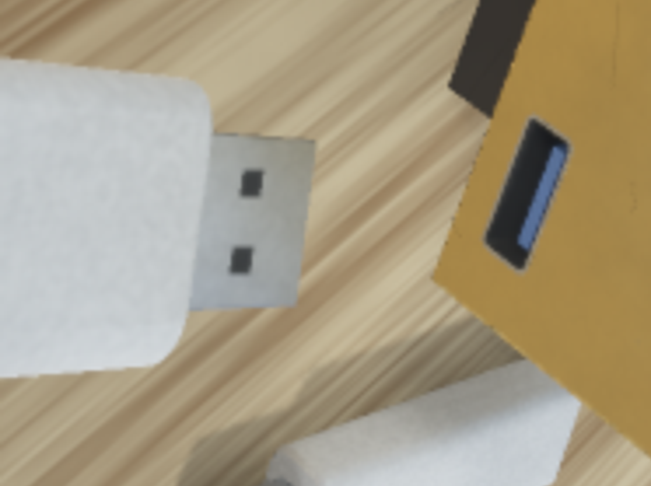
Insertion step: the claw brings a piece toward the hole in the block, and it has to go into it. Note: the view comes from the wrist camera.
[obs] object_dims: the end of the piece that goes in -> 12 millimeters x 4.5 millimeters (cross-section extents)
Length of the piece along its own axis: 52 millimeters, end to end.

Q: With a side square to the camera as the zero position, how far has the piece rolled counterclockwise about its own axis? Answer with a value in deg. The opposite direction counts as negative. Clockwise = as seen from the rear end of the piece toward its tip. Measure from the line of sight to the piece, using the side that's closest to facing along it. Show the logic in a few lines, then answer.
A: Across its tip, its midline runs from (274, 304) to (295, 138)
Square to the camera, that would run from (276, 304) to (293, 138)
So it's rolled about 2° clockwise
=> -2
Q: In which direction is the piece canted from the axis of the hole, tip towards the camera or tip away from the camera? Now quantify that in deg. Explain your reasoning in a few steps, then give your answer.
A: If it were straight, the piece would be seen about 53° from end-on
It's seen about 44° from end-on
Its rear end leans 53 - 44 = 9° towards the camera, so its tip points away from the camera
=> 9° away
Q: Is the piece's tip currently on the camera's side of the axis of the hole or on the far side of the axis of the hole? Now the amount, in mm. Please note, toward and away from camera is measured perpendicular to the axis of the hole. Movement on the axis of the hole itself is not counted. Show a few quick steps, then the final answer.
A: Tip at (284, 220), hole at (527, 194)
Gap along the axis ≈ 24.0 mm
Pushed straight in, it lands at (532, 181)
Its miss has a component of 7.4 px towards the camera
Scale that way ≈ 8.55 px/mm
Offset = 7.4 / 8.55 = 0.9 mm
=> 0.9 mm to the camera's side
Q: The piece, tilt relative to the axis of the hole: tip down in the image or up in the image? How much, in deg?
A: 8° down
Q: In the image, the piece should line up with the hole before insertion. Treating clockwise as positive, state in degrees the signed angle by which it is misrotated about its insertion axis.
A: -27°
